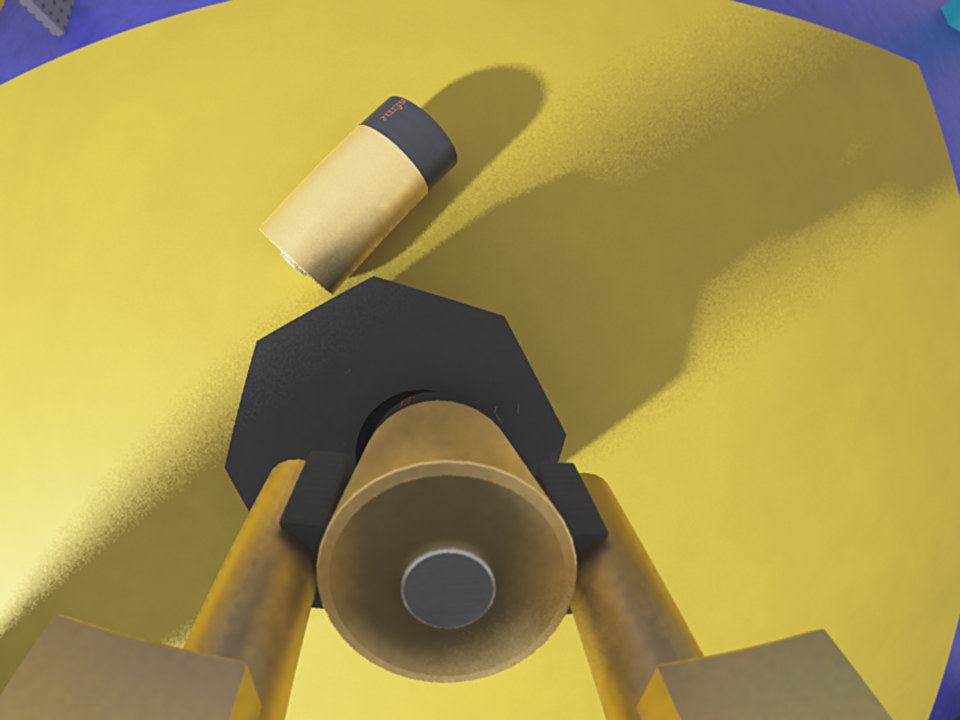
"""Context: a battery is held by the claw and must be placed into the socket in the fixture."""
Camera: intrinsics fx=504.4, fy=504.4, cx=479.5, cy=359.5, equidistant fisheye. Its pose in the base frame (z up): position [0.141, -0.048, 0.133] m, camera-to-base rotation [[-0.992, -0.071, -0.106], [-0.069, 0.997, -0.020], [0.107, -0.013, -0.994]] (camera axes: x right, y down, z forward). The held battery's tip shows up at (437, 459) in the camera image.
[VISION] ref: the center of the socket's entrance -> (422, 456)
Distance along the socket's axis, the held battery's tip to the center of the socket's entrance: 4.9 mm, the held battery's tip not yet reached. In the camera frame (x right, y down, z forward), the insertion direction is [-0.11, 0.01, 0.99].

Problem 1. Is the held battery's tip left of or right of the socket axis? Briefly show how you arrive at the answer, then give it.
Leading end at (437, 459), socket at (422, 456)
Gap along the axis ≈ 4.9 mm
Pushed straight in, it lands at (437, 455)
Its miss has a component of 15.0 px right
Scale that way ≈ 4.02 px/mm
Offset = 15.0 / 4.02 = 3.7 mm
=> Right

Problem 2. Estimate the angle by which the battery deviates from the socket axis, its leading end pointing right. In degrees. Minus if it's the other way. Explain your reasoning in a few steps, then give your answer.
Leading end at (437, 459)
50 mm back along its center line: (444, 549)
If it were straight, that would be at (446, 522)
The difference has a component of 1.7 px left
At about 7.0 px/mm, that's 1.7 / 7.0 = 0.2 mm
Its rear end leans asin(0.2 / 50) = 0° that way
=> 0

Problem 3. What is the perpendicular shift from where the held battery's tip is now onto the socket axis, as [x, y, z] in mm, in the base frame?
[3.7, 0.4, 0.0]

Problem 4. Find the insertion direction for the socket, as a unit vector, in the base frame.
[0.00, 0.00, -1.00]

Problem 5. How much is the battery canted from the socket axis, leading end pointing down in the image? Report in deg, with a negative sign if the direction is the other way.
-5

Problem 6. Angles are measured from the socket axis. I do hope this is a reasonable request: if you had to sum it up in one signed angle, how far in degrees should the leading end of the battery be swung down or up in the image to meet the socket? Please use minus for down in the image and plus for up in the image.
-5°

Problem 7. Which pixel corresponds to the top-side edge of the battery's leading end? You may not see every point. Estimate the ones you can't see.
(437, 391)

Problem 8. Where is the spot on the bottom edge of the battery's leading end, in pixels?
(438, 522)

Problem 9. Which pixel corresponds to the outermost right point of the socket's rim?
(488, 455)

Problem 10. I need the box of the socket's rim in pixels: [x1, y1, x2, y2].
[355, 389, 488, 520]

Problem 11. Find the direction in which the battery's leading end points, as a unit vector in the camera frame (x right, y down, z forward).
[-0.10, -0.07, 0.99]

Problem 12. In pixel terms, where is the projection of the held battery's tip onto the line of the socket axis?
(421, 460)

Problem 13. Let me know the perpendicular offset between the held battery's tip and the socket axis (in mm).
3.7 mm
